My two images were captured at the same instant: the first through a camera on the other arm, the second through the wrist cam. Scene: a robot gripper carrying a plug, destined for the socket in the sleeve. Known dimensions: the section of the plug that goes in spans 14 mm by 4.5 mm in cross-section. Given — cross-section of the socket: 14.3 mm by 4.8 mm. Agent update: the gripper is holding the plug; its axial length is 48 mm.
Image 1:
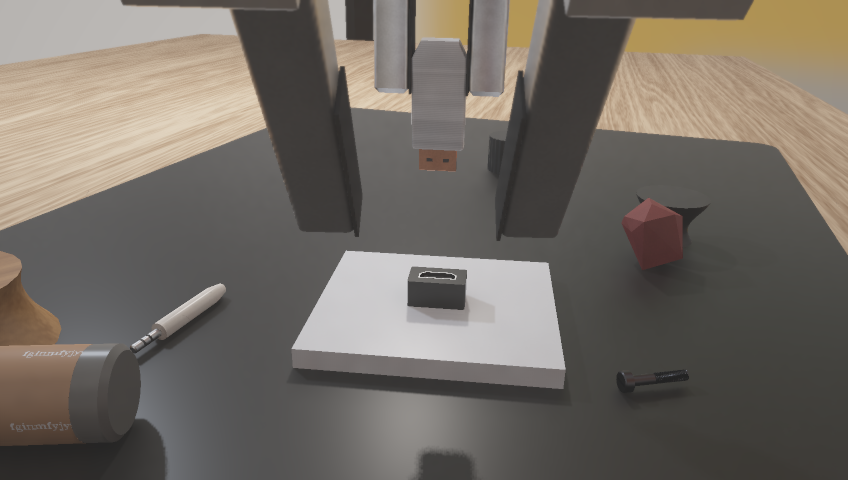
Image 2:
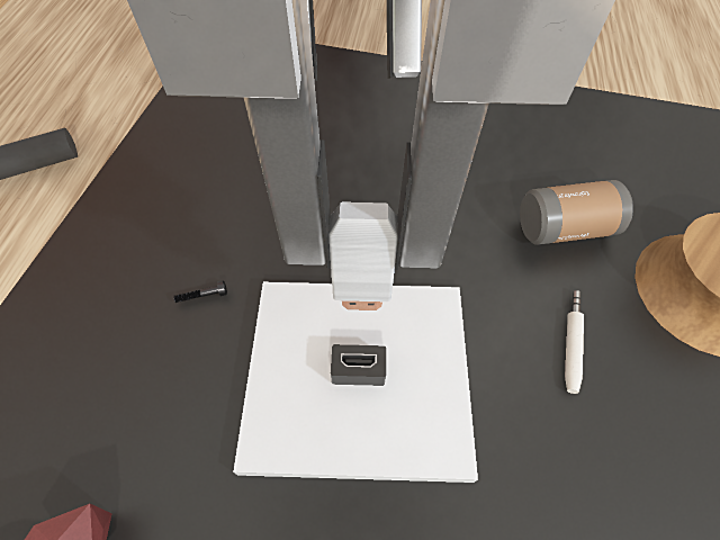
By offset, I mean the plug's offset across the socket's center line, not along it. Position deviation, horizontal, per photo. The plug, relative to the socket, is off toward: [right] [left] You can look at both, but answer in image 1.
Left
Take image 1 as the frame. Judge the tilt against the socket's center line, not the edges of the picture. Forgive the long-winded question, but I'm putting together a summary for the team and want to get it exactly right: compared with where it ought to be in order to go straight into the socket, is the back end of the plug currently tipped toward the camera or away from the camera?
Toward
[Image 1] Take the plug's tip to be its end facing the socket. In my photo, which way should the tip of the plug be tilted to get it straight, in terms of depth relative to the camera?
Toward the camera
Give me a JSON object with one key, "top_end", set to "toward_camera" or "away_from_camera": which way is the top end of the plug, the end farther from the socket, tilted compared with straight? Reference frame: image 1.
{"top_end": "toward_camera"}
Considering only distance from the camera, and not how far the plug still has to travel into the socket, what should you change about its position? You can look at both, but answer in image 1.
Move it farther from the camera
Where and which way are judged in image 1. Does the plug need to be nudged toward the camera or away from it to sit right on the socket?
Away from it
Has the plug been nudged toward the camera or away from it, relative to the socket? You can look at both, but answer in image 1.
Toward it
